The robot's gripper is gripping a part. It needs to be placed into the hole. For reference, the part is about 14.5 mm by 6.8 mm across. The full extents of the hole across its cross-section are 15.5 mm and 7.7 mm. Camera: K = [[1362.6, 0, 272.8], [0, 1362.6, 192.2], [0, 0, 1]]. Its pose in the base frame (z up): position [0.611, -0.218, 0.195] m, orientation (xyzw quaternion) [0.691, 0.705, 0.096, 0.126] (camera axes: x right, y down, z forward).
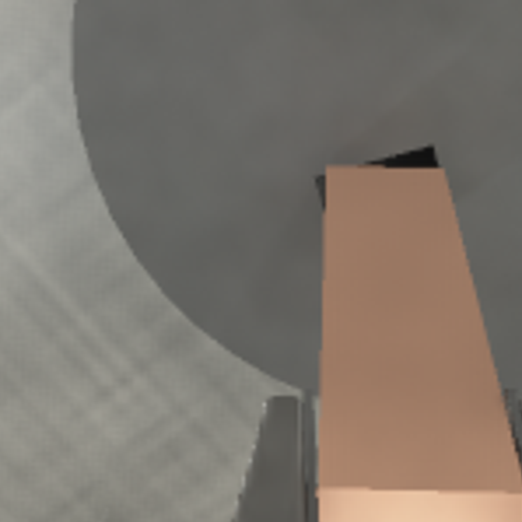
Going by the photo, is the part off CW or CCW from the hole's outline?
It's off 17.0° CW.

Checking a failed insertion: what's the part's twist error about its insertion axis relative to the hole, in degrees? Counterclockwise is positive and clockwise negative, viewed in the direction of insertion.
-17.0°

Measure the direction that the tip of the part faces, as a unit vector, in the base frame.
[0.00, 0.00, -1.00]

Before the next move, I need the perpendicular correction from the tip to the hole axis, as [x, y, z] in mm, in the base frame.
[0.2, -0.2, 0.0]

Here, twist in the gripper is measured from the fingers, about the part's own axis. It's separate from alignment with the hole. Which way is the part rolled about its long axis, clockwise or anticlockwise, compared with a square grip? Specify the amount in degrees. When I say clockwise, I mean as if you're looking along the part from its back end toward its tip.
clockwise, 0.2 degrees

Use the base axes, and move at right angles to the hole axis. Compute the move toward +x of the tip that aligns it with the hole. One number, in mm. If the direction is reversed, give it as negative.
0.2

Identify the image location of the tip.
(384, 193)

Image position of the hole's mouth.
(381, 189)

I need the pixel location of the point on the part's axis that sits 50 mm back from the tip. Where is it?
(402, 366)

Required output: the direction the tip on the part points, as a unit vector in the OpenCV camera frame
[0.04, -0.31, 0.95]

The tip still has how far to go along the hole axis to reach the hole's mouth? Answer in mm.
2.3 mm

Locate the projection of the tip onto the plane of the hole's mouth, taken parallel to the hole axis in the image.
(383, 187)

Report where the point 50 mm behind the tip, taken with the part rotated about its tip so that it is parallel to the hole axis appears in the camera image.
(402, 366)
